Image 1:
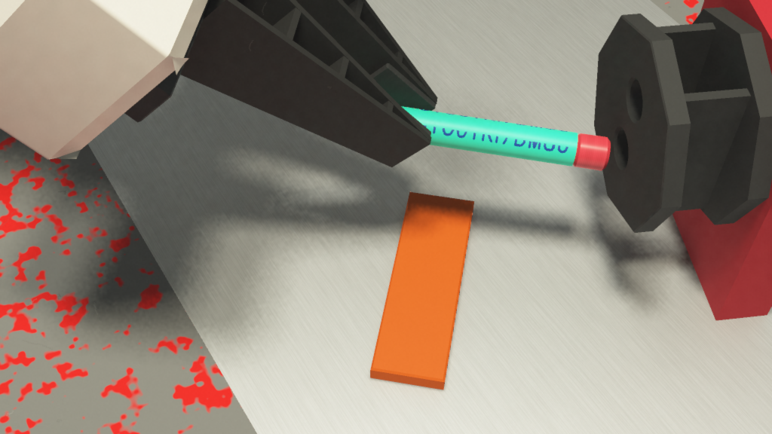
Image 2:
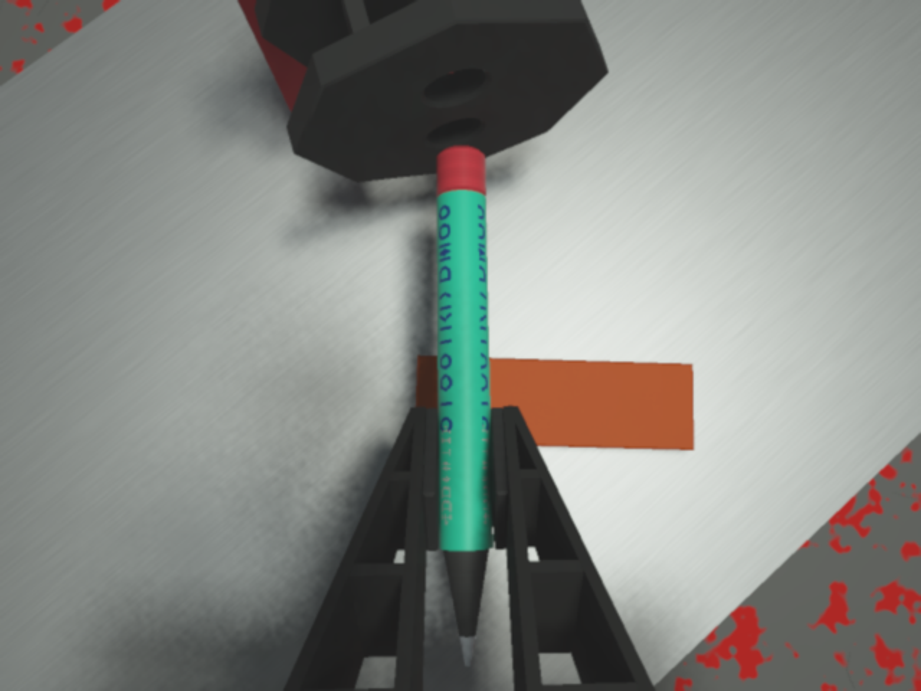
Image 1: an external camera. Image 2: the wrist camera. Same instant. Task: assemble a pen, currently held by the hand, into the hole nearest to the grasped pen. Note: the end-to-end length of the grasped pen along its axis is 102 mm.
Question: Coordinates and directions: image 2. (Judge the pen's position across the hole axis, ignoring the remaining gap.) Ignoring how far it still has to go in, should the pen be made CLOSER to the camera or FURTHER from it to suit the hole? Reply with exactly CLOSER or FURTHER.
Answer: CLOSER
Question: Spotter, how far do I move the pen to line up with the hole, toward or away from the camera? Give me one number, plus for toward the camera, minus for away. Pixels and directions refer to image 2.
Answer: +2.0 mm
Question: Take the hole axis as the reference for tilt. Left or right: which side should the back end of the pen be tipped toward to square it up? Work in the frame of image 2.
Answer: Right
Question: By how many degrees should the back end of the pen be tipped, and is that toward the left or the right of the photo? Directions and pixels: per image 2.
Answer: 15°, toward the right.
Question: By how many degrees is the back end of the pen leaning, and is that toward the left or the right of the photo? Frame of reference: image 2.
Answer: 15°, toward the left.
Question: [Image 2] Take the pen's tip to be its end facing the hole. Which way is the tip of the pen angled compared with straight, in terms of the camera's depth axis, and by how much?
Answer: Away from the camera, 6°
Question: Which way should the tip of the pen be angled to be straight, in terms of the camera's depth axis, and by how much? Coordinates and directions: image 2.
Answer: Toward the camera, 6°
